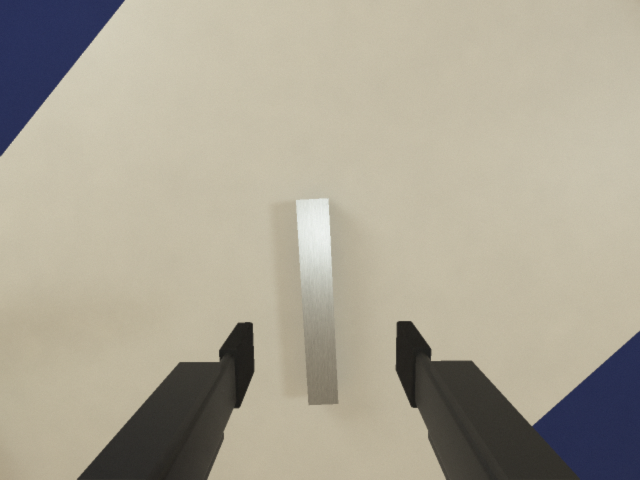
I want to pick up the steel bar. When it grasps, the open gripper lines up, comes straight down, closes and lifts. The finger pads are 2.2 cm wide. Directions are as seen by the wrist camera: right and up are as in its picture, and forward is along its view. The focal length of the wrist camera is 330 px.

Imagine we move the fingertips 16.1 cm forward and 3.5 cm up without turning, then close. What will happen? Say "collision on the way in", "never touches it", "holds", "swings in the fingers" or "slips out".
swings in the fingers

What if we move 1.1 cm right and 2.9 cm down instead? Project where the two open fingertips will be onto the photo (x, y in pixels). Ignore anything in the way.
(277, 408) and (419, 407)

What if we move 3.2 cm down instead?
(254, 413) and (395, 412)

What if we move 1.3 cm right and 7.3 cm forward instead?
(293, 313) and (390, 312)
